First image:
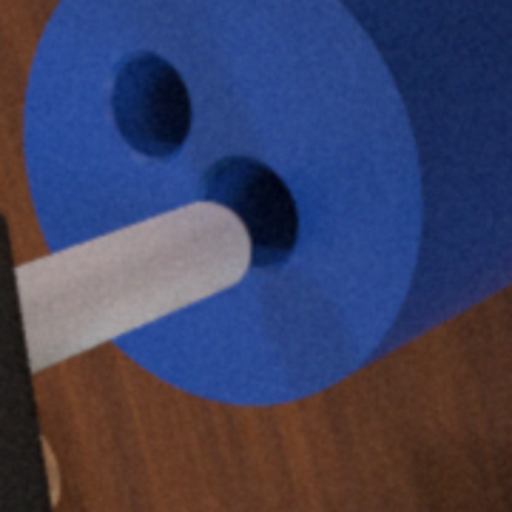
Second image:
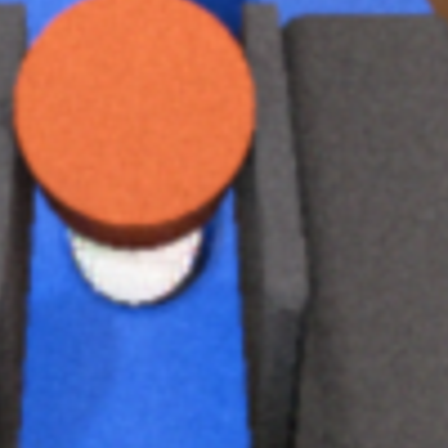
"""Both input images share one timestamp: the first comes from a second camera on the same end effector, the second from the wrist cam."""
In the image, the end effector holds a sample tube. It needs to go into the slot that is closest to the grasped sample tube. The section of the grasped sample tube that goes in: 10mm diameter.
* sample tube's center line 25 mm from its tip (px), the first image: (53, 308)
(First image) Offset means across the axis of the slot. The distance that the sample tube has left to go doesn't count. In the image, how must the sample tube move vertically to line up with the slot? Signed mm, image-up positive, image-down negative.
+1.6 mm
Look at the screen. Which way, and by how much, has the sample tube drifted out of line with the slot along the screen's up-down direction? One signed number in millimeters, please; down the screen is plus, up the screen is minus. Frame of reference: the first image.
+1.6 mm
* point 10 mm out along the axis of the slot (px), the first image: (188, 238)
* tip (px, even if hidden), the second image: (134, 240)
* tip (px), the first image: (216, 242)
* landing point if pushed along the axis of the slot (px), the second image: (134, 250)
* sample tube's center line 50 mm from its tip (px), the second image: (134, 127)
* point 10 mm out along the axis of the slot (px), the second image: (141, 215)
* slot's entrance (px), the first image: (245, 215)
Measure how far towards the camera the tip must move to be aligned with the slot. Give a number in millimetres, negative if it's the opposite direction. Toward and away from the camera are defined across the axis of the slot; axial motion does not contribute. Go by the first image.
-0.5
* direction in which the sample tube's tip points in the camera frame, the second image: [0.00, 0.31, 0.95]
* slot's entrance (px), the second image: (141, 231)
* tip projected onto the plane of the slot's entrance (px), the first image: (254, 227)
